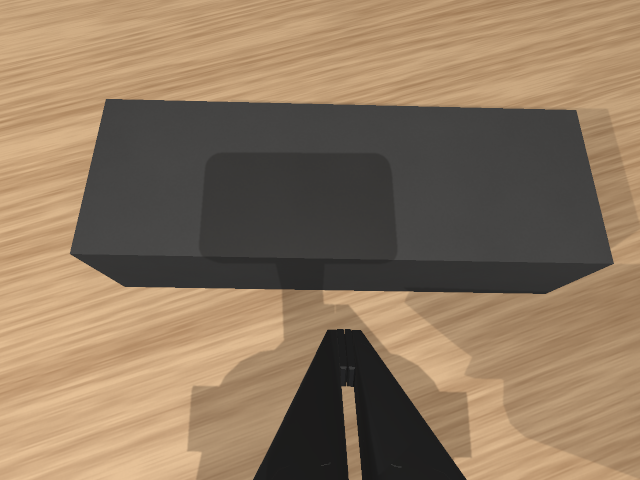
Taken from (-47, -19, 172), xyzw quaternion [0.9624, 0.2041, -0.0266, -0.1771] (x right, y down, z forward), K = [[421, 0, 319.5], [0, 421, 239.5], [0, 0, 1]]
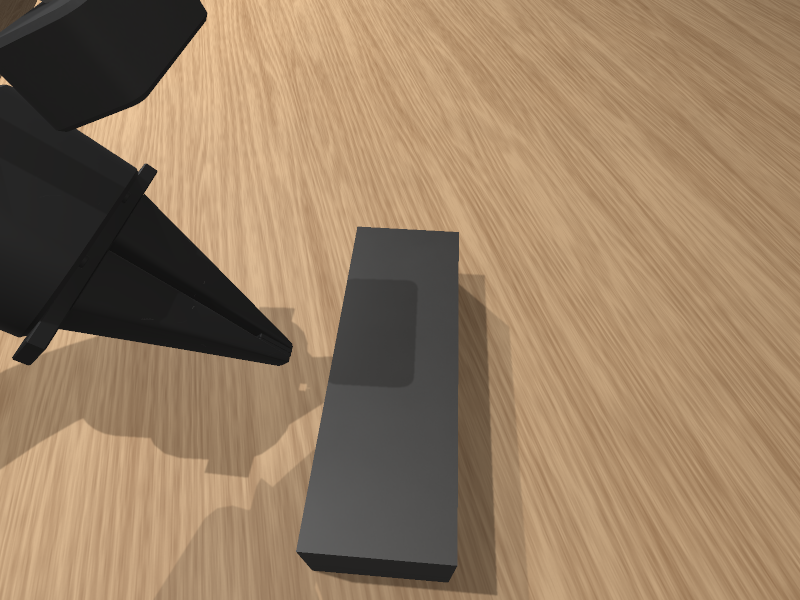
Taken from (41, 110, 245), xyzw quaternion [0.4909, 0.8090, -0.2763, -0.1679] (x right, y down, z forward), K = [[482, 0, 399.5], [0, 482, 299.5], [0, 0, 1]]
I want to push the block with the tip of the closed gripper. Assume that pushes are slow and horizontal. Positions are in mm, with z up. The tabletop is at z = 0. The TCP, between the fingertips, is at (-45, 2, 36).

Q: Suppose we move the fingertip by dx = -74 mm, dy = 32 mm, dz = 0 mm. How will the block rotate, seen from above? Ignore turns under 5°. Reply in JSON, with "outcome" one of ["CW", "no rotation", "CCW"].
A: {"outcome": "CW"}

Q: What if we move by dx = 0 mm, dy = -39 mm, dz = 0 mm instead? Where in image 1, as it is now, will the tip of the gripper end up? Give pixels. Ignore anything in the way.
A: (291, 464)
